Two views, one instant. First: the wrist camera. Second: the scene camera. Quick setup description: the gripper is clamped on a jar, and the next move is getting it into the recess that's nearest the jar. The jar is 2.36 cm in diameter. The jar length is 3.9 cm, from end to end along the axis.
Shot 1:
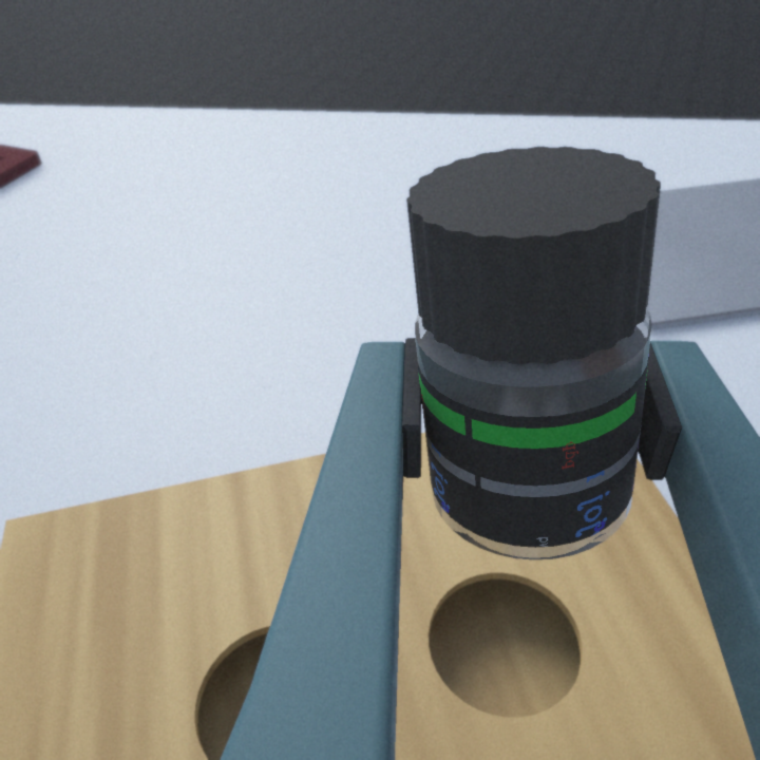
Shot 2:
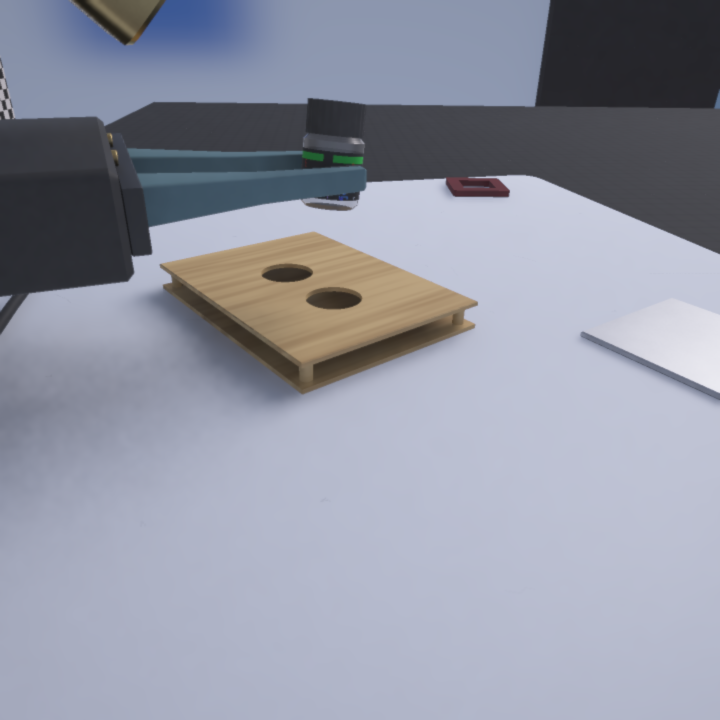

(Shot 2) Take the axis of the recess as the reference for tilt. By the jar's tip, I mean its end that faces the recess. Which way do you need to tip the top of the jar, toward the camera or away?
toward

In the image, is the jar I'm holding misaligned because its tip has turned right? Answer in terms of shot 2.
No

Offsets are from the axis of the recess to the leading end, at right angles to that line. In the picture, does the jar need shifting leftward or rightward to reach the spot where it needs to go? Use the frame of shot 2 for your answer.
It needs shifting rightward.

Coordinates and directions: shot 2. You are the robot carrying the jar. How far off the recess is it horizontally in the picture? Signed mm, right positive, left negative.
-2 mm

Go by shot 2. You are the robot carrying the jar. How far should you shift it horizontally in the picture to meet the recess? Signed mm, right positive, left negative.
+2 mm
